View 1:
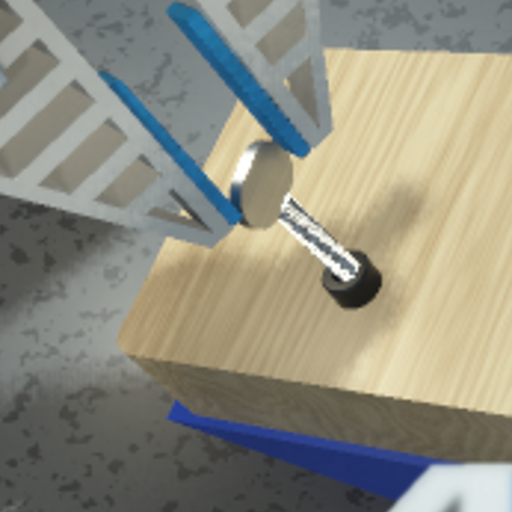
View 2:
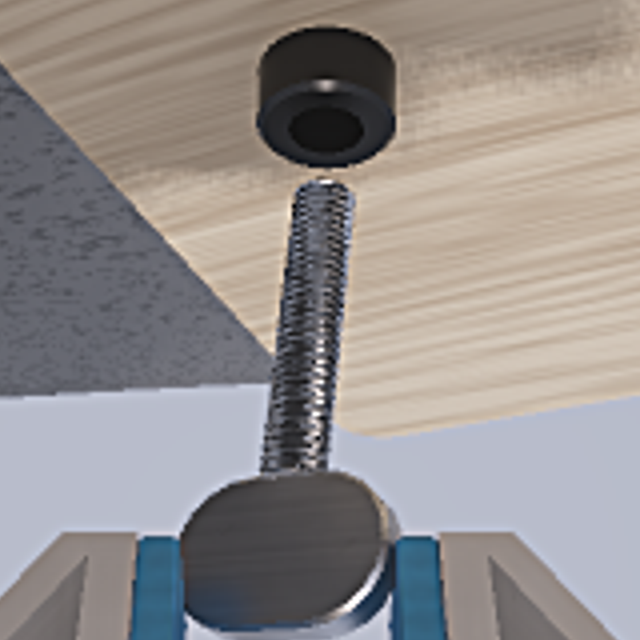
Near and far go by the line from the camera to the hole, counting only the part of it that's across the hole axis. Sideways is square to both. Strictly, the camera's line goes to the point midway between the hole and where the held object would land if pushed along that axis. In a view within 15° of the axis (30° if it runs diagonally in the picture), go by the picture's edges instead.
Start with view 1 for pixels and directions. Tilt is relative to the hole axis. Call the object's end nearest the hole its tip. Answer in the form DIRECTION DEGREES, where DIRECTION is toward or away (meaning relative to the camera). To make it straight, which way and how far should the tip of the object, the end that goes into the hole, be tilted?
toward 2
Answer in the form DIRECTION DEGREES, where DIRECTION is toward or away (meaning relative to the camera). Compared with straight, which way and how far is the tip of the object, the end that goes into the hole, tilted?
away 2
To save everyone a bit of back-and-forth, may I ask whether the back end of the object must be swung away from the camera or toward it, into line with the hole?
Away
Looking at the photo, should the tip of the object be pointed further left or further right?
It should be pointed further left.
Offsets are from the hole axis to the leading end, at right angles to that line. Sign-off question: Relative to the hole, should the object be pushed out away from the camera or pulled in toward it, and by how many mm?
Out away from the camera, 3.5 mm
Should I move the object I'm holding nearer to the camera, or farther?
I should move it farther.
